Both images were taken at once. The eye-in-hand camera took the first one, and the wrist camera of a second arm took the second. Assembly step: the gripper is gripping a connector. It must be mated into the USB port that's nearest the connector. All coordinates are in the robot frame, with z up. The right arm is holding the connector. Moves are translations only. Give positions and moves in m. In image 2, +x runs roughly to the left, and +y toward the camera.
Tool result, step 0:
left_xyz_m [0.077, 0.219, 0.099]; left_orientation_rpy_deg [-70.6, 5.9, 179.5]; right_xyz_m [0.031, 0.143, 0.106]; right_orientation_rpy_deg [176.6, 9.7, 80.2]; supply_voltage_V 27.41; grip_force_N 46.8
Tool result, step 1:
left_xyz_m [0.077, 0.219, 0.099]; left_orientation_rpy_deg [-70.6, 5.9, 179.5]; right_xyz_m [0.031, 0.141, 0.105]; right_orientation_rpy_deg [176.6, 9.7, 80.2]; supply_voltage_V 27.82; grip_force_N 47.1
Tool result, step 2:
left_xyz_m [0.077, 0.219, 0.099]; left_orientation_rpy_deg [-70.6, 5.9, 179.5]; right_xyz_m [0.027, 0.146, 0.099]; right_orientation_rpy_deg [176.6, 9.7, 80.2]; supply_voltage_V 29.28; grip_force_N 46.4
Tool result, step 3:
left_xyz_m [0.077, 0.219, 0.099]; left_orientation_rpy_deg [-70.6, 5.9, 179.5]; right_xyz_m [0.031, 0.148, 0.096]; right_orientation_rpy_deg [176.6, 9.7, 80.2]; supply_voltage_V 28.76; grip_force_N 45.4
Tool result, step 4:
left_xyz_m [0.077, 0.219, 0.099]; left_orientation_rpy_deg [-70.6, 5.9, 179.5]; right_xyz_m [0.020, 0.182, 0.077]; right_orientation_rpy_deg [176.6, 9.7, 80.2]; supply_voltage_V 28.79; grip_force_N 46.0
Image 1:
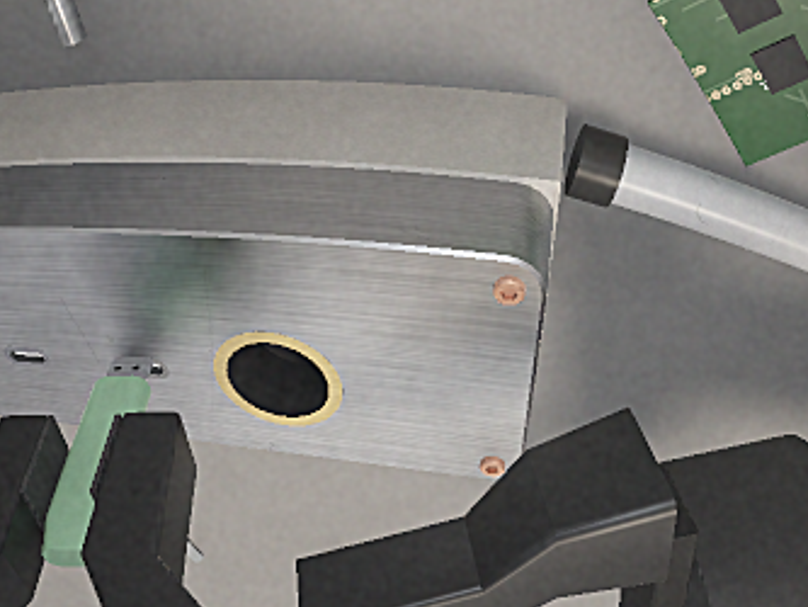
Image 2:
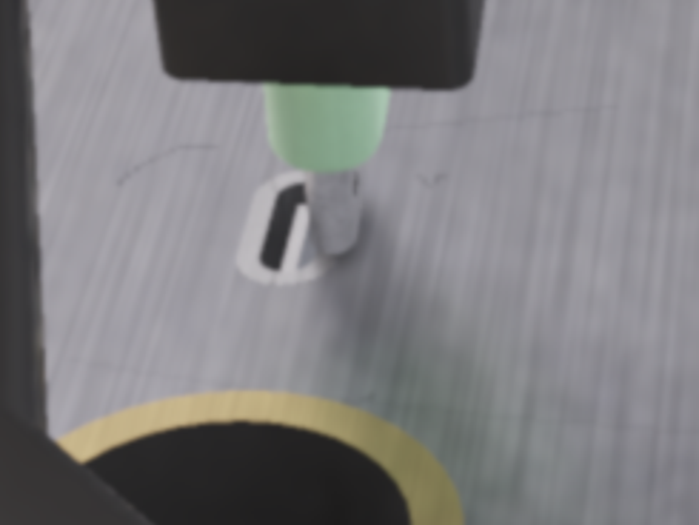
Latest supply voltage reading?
28.79 V
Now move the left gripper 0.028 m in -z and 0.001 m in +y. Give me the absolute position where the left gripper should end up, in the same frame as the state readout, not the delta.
[0.077, 0.220, 0.071]
